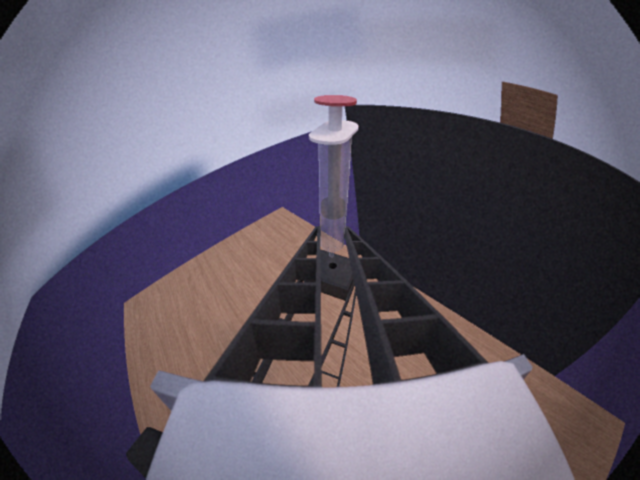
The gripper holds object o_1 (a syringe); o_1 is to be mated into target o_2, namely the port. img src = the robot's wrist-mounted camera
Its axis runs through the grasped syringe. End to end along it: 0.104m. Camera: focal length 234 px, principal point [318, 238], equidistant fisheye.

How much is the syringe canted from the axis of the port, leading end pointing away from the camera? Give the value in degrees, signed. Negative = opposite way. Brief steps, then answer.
If it were straight, the syringe would be seen about 43° from end-on
It's seen about 40° from end-on
Its tail end leans 43 - 40 = 3° toward the camera, so its leading end points away from the camera
=> +3

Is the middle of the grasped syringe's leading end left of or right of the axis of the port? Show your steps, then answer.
Leading end at [331, 255], port at [332, 265]
Gap along the axis ≈ 9.8 mm
Pushed straight in, it lands at [331, 264]
Its miss has a component of 1.8 px left
Scale that way ≈ 1.37 px/mm
Offset = 1.8 / 1.37 = 1.3 mm
=> Left

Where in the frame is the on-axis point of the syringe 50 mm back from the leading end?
[333, 196]

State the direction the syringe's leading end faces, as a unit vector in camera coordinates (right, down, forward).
[0.02, 0.70, 0.72]

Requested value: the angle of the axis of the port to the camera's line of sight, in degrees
41°

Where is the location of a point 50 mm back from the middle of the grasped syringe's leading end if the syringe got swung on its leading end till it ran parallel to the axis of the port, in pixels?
[334, 194]

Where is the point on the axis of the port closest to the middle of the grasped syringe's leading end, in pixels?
[333, 256]

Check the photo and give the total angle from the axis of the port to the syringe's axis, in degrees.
3°
